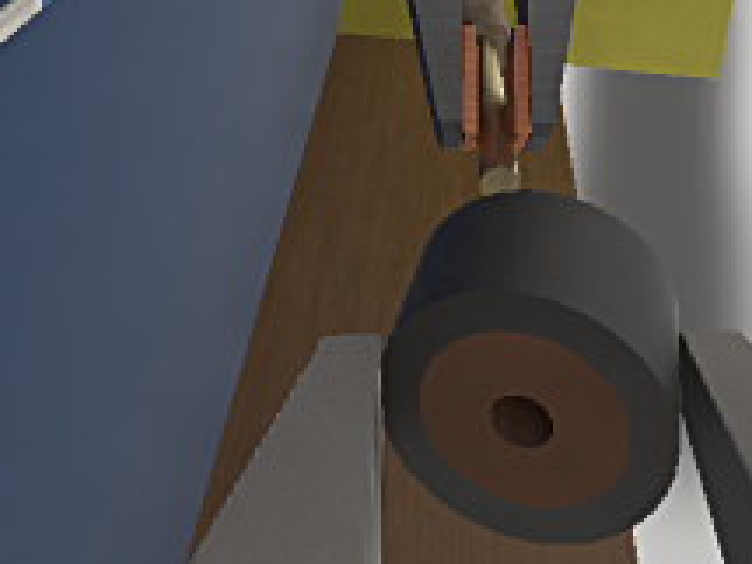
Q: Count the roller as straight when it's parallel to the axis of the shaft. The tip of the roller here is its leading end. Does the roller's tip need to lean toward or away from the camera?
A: It needs to lean toward the camera.
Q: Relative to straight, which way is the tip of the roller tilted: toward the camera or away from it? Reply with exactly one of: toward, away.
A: away
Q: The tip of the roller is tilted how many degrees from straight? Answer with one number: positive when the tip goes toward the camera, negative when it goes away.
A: -3°
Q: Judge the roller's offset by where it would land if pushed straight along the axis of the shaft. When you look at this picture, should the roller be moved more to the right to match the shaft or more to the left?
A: left
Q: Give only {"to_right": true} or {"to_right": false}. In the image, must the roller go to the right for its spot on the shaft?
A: {"to_right": false}
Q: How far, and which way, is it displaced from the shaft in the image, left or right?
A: 3.2 mm right
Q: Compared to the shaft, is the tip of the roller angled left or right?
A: Right.
